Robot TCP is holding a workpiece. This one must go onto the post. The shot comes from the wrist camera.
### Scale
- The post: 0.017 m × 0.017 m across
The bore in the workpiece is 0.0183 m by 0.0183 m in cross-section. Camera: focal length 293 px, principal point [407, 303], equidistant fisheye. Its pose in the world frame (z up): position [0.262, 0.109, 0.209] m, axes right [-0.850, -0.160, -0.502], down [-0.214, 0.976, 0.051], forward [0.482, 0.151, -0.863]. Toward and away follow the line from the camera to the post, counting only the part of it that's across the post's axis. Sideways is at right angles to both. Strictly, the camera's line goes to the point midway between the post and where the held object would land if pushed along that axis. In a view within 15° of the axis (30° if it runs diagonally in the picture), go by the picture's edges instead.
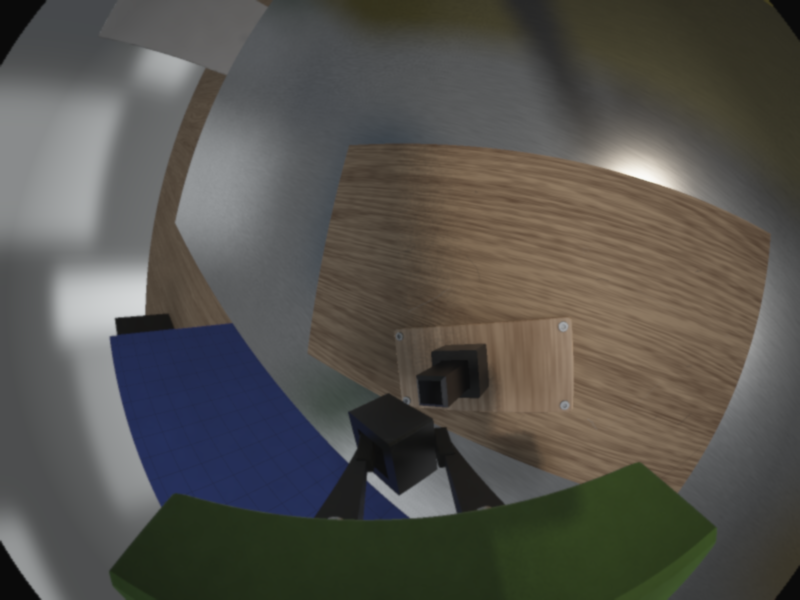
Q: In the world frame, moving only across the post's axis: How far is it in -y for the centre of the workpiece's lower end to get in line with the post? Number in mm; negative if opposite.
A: 9.3
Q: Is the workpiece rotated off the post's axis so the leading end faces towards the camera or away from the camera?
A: towards
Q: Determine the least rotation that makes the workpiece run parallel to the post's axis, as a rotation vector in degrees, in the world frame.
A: [15, -18, 0]
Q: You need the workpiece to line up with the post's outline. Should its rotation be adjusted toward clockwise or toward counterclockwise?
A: It should be adjusted toward counterclockwise.
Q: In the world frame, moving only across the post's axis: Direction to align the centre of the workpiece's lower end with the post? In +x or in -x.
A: +x
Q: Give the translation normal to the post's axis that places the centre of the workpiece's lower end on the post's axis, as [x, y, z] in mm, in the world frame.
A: [5.3, -9.3, 0.0]
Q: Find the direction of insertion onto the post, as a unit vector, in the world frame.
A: [0.00, 0.00, -1.00]
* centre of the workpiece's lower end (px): [412, 431]
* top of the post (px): [430, 392]
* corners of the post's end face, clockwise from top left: [417, 380], [440, 381], [442, 405], [420, 403]
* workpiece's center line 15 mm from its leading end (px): [385, 447]
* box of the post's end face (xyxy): [417, 380, 442, 405]
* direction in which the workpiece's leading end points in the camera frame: [0.77, -0.23, 0.60]
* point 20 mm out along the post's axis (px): [410, 406]
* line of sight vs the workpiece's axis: 63°
